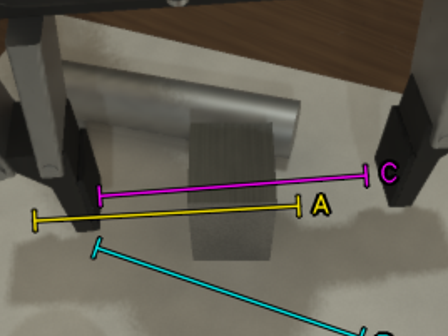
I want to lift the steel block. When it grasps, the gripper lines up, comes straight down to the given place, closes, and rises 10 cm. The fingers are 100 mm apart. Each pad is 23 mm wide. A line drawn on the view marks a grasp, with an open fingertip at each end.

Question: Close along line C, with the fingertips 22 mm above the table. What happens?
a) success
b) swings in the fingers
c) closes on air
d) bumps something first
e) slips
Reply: a
